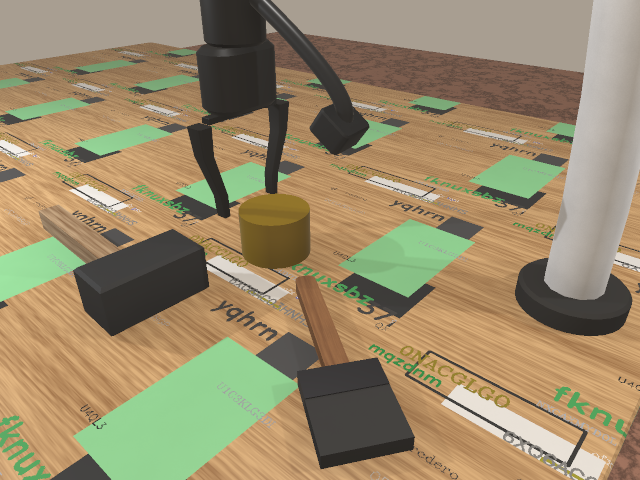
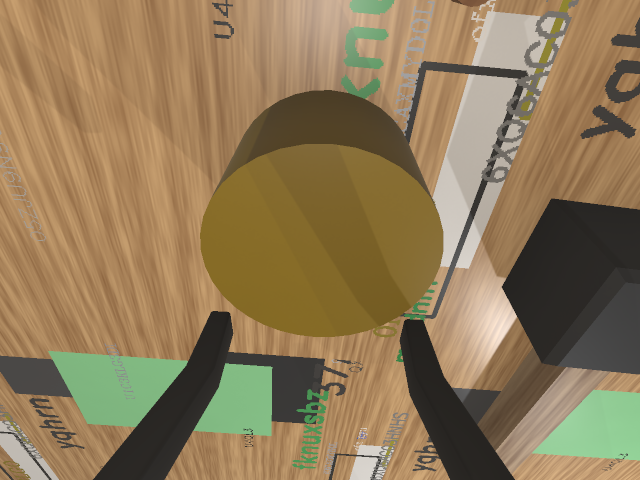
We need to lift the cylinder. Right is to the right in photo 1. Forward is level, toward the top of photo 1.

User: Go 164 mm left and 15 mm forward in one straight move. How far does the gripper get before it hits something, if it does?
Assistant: All the way
